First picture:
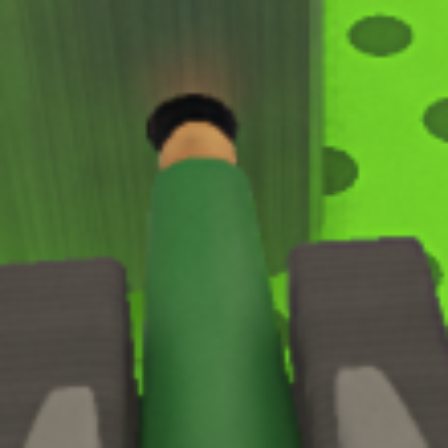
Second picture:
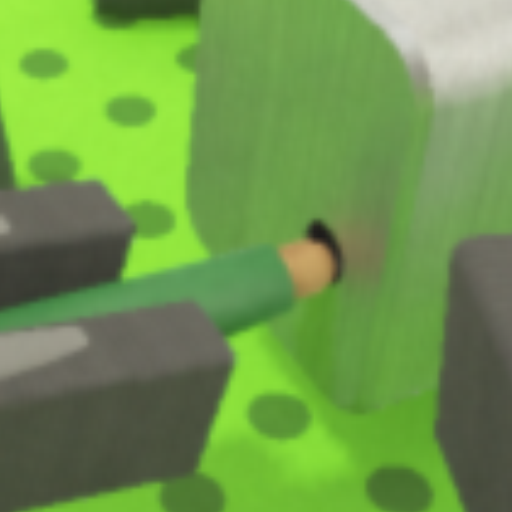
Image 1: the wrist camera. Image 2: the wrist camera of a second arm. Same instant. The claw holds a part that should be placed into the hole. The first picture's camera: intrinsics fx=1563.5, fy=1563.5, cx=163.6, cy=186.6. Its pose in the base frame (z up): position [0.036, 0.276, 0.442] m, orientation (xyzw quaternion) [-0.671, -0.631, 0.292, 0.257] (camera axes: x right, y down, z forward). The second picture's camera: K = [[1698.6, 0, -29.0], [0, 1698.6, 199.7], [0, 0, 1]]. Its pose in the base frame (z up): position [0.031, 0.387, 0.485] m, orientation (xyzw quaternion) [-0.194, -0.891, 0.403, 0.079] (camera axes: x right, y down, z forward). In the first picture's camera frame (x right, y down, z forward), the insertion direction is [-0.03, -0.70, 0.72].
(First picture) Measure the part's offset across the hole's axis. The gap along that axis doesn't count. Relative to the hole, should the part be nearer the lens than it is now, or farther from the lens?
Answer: Nearer
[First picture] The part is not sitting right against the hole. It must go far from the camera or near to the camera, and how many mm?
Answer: Near to the camera, by 1 mm.
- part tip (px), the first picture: [196, 139]
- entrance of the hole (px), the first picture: [191, 128]
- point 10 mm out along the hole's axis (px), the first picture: [197, 213]
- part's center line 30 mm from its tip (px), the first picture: [217, 428]
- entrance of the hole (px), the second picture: [324, 251]
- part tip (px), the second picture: [323, 261]
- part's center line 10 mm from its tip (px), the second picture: [246, 288]
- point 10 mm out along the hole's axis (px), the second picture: [247, 278]
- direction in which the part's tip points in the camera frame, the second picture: [0.91, -0.28, 0.30]
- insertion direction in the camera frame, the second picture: [0.91, -0.28, 0.30]
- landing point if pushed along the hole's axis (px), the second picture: [324, 261]
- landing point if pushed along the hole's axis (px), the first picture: [196, 138]
